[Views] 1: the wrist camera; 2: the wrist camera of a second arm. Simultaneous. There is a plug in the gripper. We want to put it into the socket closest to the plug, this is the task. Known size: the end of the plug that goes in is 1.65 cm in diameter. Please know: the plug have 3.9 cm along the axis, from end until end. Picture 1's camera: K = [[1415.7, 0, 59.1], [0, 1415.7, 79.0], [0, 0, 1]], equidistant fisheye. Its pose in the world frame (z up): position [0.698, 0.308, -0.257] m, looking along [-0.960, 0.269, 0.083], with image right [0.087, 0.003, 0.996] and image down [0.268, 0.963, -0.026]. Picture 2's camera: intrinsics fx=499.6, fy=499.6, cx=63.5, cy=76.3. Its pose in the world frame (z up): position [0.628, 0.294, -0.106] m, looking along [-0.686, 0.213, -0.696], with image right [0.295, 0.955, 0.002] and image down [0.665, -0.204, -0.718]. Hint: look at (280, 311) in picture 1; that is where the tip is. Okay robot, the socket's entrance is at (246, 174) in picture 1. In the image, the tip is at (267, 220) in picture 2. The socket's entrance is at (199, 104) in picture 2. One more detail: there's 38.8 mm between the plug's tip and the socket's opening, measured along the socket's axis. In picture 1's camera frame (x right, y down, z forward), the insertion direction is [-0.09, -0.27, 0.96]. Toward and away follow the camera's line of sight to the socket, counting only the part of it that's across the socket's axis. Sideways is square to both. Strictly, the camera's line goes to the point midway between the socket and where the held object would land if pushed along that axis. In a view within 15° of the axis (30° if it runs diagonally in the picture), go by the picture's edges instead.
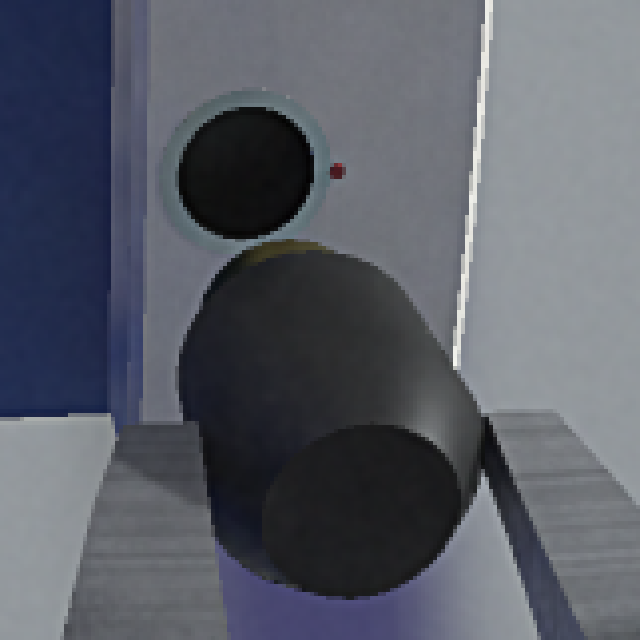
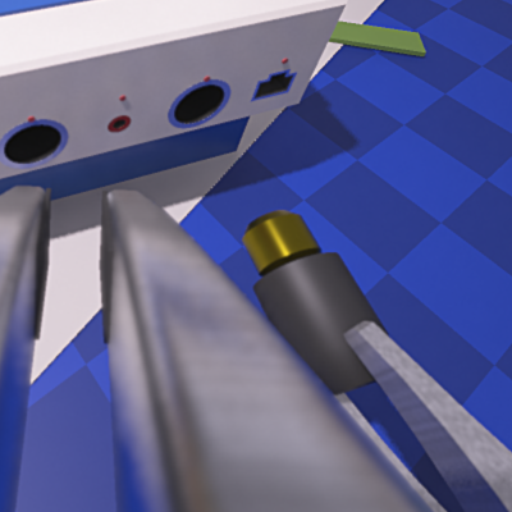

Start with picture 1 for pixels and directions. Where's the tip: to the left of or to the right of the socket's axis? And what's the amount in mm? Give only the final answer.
left, 4.4 mm
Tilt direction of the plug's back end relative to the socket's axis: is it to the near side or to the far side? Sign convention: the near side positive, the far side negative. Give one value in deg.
5.0
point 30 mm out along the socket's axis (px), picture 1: (307, 271)
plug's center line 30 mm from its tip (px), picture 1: (339, 456)
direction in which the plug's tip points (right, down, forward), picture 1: [-0.01, -0.22, 0.98]
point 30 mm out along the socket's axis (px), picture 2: (252, 183)
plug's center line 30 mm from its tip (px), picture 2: (333, 342)
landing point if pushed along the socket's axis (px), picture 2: (196, 115)
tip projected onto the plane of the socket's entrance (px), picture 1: (206, 177)
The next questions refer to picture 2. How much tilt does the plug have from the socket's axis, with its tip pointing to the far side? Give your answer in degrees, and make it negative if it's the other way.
-2.3
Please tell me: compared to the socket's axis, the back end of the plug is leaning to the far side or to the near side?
far side
